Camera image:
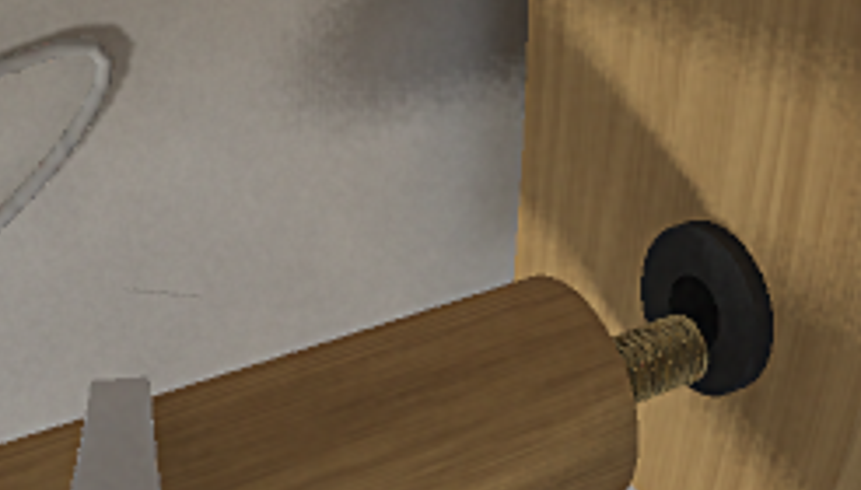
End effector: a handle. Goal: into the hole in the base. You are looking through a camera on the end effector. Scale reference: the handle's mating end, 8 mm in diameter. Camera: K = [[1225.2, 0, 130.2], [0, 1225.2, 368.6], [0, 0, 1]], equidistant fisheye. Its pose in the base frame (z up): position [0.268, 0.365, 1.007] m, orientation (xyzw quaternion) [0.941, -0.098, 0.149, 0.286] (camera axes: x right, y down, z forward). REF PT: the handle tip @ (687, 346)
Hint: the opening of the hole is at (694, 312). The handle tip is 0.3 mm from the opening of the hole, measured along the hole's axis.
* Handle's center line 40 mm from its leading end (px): (377, 459)
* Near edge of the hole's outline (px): (716, 304)
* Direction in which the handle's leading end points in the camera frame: [0.94, -0.29, 0.18]
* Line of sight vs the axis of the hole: 51°
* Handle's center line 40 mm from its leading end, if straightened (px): (383, 453)
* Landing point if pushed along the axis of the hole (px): (689, 345)
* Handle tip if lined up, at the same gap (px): (691, 313)

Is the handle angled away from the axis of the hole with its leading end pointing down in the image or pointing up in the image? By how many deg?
Up, 1°

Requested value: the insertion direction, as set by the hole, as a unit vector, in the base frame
[1.00, 0.00, 0.00]

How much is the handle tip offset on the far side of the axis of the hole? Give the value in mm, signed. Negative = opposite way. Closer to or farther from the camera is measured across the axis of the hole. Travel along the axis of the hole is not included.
2.7

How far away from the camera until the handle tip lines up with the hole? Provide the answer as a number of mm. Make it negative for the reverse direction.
-2.7

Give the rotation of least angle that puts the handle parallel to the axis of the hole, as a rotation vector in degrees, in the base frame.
[0, 2, -2]

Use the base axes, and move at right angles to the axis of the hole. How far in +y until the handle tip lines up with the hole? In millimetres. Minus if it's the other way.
4.3

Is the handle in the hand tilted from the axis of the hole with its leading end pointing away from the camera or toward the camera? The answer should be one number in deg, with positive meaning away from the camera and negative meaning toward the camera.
-3

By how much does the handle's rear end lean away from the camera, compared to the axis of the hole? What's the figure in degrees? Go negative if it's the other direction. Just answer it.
3
